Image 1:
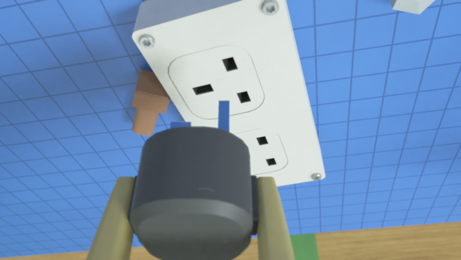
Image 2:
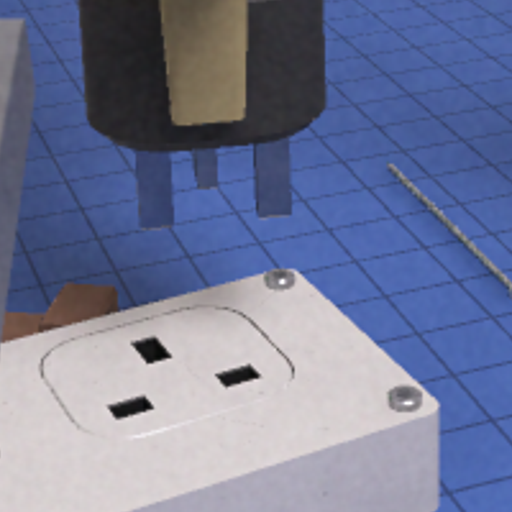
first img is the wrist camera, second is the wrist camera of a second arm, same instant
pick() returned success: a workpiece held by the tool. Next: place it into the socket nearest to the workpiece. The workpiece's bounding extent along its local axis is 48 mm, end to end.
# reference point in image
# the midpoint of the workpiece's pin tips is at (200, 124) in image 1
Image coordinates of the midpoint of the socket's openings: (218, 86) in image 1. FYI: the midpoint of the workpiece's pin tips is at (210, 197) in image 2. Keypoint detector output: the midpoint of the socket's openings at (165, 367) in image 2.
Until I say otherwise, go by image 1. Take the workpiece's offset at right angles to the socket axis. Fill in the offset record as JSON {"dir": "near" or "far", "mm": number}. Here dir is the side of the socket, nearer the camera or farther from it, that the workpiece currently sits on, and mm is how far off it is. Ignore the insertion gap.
{"dir": "near", "mm": 10.2}
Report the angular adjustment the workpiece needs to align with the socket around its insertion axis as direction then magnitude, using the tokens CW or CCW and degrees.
CCW 18
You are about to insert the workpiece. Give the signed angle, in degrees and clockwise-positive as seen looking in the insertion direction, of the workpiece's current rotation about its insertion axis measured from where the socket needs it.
+18°
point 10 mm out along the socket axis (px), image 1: (217, 101)
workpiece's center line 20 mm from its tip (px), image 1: (197, 166)
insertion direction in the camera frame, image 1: [0.00, -0.78, 0.63]
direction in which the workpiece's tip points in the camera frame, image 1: [0.00, -0.78, 0.63]
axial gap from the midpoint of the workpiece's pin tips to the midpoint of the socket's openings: 32.1 mm
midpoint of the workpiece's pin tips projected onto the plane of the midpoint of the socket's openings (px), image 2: (217, 346)
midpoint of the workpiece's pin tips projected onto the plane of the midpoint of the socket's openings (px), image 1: (204, 69)
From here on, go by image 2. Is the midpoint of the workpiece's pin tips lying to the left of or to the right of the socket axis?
right
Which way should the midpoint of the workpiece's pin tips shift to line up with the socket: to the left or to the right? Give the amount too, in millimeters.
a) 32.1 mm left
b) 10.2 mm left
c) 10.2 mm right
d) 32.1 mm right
b
